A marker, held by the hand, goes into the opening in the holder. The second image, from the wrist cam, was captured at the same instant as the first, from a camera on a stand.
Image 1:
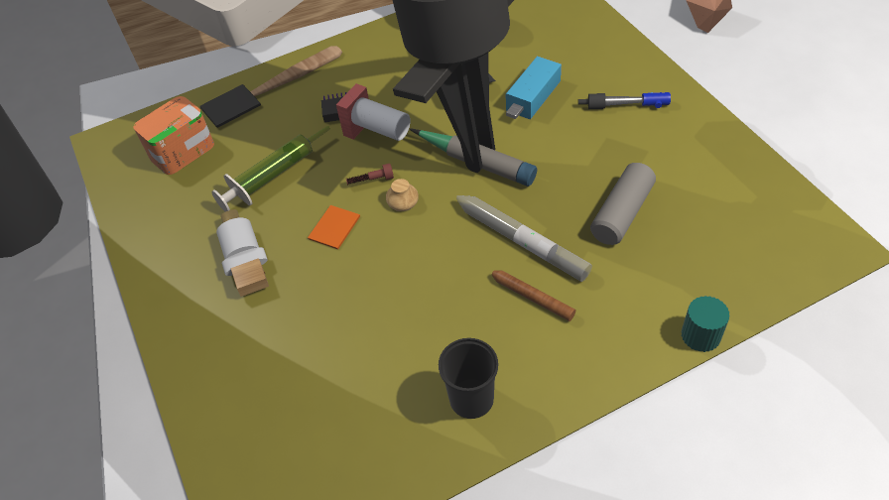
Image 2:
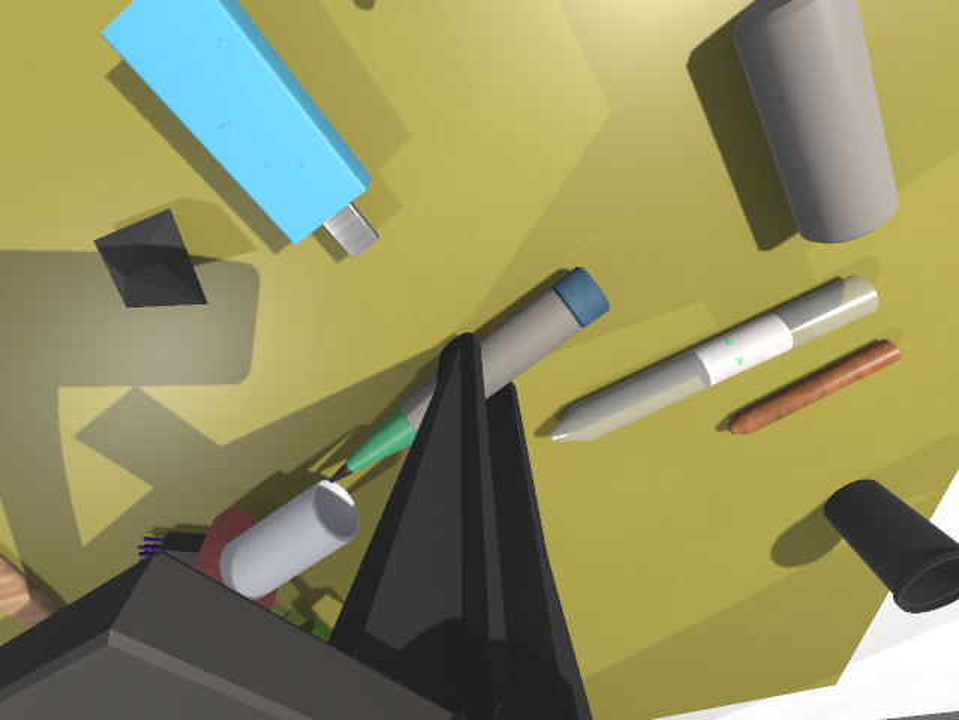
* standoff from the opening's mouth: 0.19 cm
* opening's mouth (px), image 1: [402, 127]
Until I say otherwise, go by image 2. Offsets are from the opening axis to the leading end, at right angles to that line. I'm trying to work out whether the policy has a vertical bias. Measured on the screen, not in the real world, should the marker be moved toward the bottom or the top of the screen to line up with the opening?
Bottom
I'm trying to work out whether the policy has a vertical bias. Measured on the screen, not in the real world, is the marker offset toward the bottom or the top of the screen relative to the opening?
Top
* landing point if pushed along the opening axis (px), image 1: [408, 128]
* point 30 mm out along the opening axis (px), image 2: [412, 459]
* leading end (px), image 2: [330, 481]
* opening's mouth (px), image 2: [337, 509]
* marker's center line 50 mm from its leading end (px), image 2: [454, 390]
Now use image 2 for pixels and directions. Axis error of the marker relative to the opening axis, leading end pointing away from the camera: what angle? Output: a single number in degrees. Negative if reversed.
-1.2
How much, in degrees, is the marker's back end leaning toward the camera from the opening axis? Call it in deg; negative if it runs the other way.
-1.2
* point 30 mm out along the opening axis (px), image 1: [437, 140]
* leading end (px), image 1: [410, 129]
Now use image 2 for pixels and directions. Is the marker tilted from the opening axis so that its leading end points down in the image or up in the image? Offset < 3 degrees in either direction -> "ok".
ok
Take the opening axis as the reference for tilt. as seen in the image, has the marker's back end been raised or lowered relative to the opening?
it's been raised.
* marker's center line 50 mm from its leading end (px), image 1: [469, 152]
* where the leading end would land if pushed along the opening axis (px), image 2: [326, 484]
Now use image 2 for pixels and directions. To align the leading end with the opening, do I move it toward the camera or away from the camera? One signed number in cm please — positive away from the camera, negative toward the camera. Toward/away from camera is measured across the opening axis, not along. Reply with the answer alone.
-0.22
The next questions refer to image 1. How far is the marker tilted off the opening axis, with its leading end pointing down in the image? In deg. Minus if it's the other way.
-0.5
